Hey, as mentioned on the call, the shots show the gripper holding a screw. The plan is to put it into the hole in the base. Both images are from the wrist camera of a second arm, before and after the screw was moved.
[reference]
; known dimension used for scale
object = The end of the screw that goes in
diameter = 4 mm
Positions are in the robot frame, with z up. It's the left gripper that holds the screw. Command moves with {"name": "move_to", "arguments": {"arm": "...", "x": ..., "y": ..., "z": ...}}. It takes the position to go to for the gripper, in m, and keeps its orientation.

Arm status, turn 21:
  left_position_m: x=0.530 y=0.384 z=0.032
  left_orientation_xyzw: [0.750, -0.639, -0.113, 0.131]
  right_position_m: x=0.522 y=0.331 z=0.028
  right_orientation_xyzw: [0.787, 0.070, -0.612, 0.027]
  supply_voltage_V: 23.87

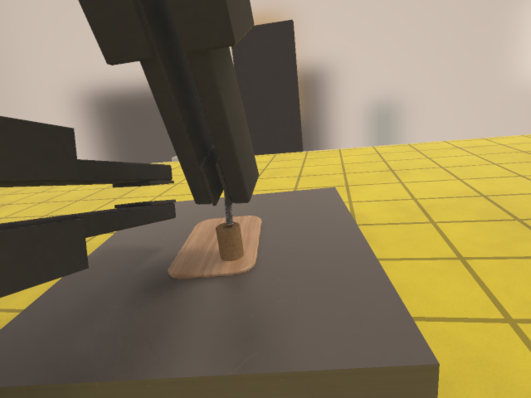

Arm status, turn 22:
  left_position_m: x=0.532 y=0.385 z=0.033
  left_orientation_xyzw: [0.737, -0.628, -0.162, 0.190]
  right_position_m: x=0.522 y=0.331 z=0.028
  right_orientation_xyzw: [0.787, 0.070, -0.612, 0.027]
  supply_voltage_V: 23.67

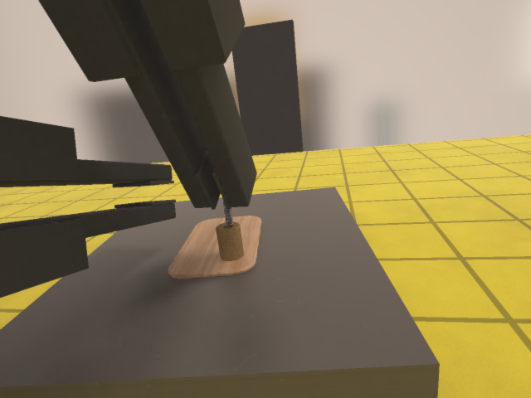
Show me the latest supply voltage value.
23.67 V

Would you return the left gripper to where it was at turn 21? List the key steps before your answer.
Now at x=0.532 y=0.385 z=0.033
Move by x=-0.002 y=-0.001 z=-0.001
x: 0.532 - 0.002 = 0.530
y: 0.385 - 0.001 = 0.384
z: 0.033 - 0.001 = 0.032
Answer: {"name": "move_to", "arguments": {"arm": "left", "x": 0.530, "y": 0.384, "z": 0.032}}
